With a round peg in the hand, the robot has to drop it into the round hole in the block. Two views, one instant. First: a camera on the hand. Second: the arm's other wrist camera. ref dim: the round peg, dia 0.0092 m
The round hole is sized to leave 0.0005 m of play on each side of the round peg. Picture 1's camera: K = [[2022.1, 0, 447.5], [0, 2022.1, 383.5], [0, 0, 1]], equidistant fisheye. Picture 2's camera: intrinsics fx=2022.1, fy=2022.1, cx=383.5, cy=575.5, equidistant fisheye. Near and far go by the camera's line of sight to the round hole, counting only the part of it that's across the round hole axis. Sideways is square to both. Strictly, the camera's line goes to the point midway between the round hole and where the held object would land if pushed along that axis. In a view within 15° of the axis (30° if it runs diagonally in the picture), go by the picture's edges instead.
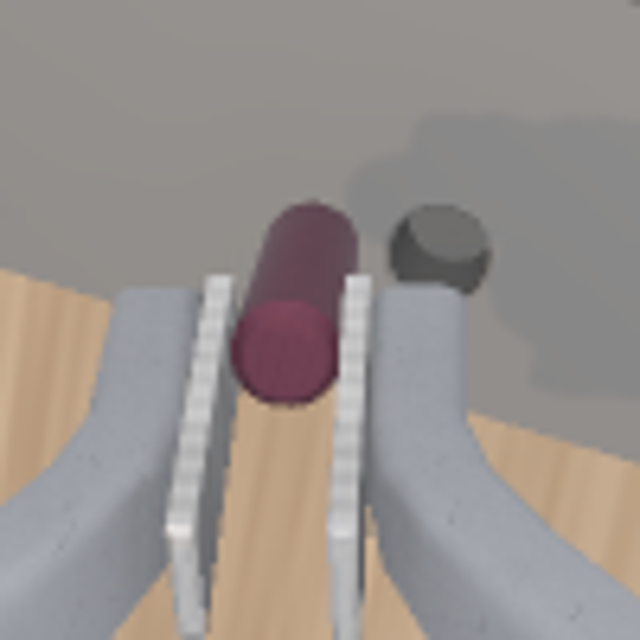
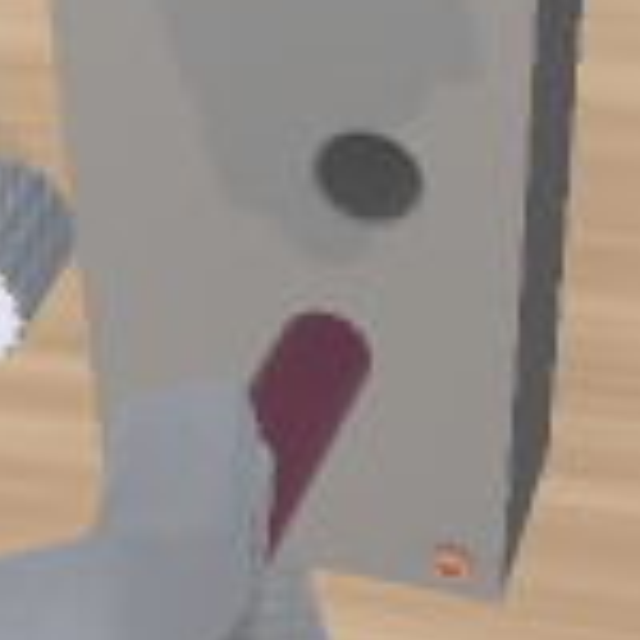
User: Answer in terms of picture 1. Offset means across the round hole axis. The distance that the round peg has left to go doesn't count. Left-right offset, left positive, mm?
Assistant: 11.7 mm
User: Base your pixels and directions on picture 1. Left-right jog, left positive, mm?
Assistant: -11.7 mm
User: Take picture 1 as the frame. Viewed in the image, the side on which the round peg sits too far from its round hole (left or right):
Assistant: Left
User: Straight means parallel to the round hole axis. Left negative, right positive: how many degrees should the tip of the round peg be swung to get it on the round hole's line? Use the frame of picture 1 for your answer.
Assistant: 4.9°
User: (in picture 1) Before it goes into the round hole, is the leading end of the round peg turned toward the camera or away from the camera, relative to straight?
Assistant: away
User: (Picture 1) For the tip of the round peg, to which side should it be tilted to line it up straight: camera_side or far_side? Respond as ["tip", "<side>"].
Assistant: ["tip", "camera_side"]
